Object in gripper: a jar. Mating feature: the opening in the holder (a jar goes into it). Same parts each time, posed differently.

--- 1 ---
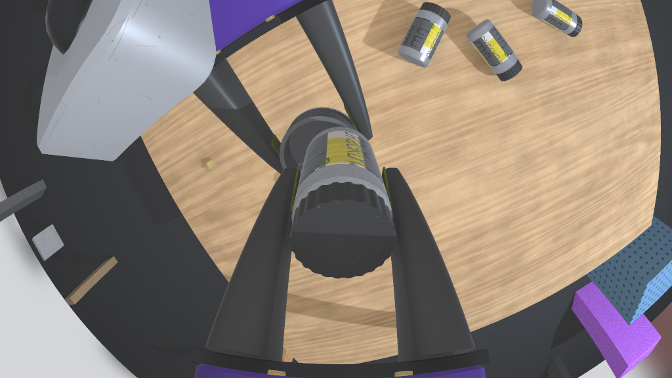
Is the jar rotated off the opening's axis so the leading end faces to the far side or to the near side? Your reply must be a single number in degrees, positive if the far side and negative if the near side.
0

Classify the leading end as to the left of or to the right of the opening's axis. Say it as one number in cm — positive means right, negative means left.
1.21
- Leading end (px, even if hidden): [339, 158]
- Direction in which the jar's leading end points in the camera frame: [0.00, -0.51, 0.86]

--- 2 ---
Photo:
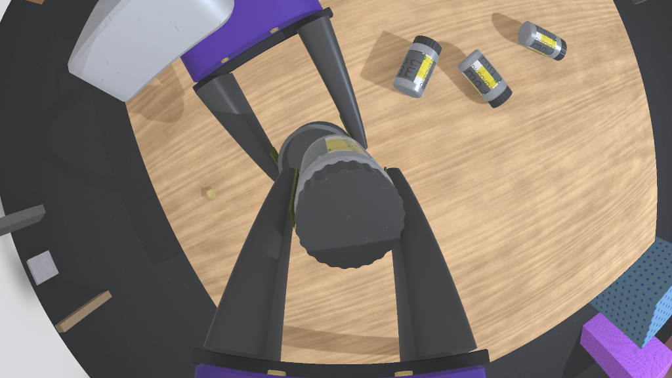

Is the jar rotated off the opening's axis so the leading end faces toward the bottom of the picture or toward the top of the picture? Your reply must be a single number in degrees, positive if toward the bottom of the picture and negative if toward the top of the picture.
0

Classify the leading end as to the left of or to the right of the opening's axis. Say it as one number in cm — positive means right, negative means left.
1.19

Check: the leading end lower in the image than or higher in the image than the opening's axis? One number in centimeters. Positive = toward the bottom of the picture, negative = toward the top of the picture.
-0.02
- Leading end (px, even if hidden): [335, 167]
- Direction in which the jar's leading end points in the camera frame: [-0.07, -0.33, 0.94]

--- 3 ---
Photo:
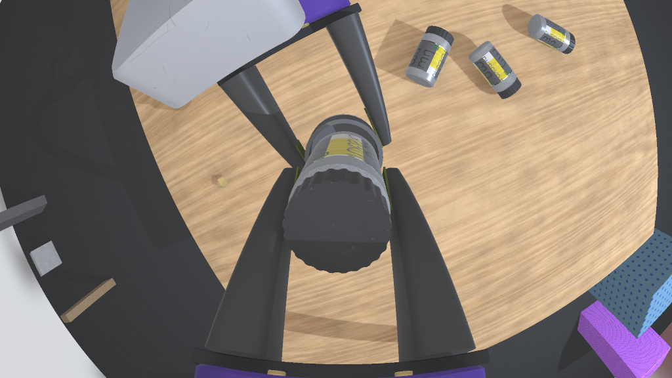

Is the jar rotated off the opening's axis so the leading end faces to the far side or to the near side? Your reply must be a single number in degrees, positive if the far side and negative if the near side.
0

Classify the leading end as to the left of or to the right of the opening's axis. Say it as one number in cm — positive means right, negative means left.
0.00

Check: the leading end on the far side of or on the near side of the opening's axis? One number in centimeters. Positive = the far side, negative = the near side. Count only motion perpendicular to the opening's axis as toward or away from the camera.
-0.01
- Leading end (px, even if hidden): [344, 163]
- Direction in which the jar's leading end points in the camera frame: [0.06, -0.40, 0.91]

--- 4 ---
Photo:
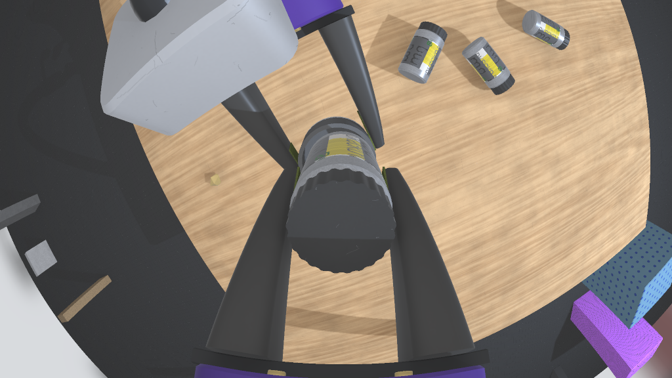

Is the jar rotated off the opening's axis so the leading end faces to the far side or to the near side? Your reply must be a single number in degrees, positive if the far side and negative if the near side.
2

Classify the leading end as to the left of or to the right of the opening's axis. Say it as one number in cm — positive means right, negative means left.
0.25

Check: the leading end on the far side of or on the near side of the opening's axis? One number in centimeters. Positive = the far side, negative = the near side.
-0.29
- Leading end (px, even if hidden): [341, 163]
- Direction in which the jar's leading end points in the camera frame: [0.02, -0.40, 0.92]

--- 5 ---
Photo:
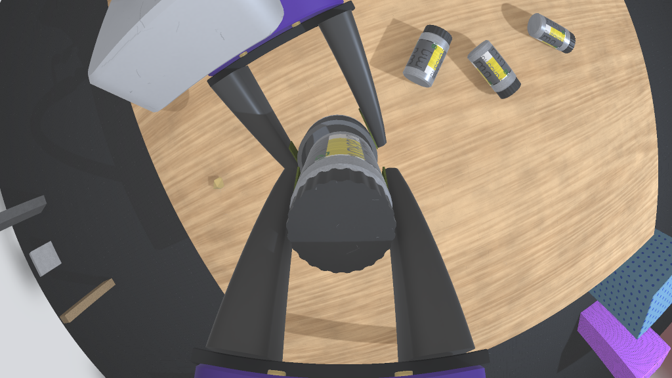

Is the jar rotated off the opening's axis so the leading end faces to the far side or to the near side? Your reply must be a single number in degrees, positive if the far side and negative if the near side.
0

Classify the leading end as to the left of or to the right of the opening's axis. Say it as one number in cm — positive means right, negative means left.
0.23

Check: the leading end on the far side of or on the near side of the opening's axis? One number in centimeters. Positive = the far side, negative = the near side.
0.01
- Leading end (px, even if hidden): [341, 163]
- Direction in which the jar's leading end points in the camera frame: [0.02, -0.40, 0.92]

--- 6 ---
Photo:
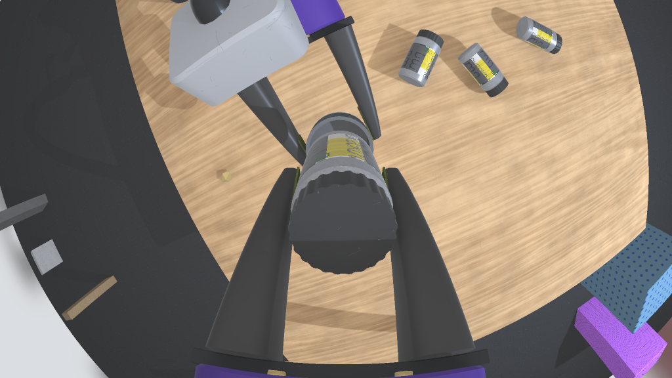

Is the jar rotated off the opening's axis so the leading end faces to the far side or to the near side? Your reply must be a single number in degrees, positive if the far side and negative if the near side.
-1

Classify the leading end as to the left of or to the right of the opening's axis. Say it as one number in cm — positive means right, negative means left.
0.01

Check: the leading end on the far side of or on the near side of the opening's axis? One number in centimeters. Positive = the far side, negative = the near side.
-0.30
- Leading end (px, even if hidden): [339, 162]
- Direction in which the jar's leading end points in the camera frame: [0.00, -0.42, 0.91]

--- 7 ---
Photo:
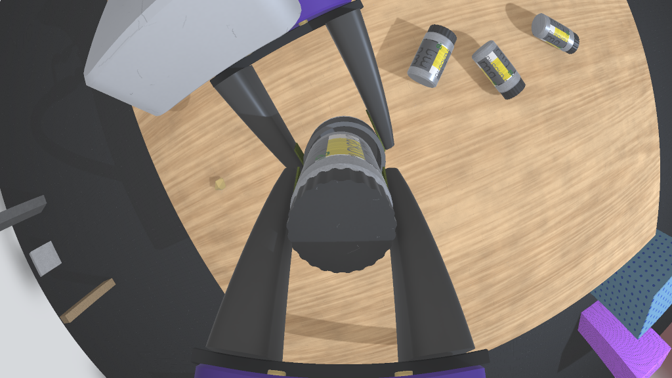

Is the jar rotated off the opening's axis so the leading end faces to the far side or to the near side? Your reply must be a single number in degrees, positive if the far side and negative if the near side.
0

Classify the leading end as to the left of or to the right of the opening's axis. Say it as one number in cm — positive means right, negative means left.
-0.25

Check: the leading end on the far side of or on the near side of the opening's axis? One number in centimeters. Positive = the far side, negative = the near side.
-0.02
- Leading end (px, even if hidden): [340, 163]
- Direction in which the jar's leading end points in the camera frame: [0.01, -0.40, 0.92]
